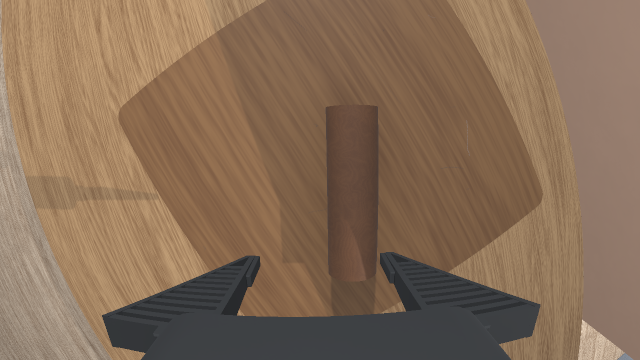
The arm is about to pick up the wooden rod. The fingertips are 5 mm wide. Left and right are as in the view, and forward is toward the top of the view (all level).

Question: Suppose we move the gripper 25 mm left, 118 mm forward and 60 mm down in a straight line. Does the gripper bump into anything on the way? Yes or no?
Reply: No
